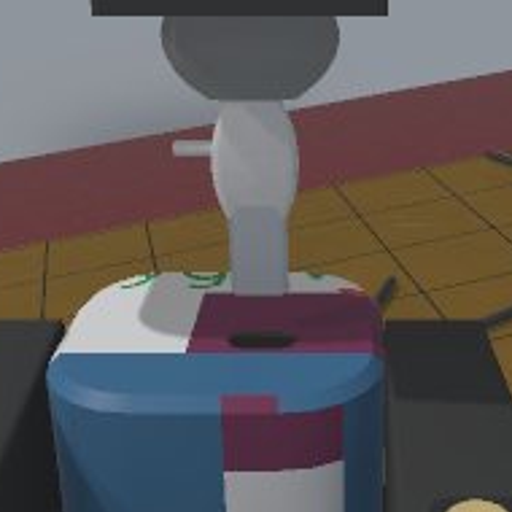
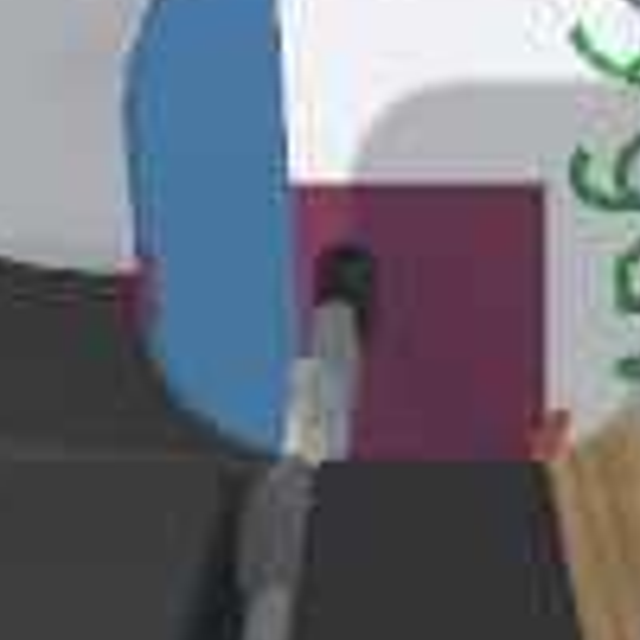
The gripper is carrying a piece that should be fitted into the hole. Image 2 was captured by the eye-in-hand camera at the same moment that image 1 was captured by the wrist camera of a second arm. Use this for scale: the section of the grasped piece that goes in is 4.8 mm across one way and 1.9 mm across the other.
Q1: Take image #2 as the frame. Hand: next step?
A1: It's lined up and straight, so slide it straight in.
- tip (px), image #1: (260, 291)
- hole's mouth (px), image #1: (262, 340)
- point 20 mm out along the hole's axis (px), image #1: (253, 107)
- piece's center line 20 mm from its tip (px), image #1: (250, 47)
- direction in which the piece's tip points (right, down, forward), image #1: [0.00, 0.92, 0.39]
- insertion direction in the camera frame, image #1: [0.00, 0.92, 0.39]
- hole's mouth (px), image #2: (346, 296)
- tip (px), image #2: (337, 343)
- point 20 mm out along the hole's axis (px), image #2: (307, 535)
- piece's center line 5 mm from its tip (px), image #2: (328, 400)
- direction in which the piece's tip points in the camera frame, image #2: [0.00, -0.48, 0.88]
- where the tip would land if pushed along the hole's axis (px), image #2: (345, 295)
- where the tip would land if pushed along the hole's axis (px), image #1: (262, 340)
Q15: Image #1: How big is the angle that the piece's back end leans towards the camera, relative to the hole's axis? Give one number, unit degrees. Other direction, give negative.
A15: 0
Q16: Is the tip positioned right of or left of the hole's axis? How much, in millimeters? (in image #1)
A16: 0.0 mm
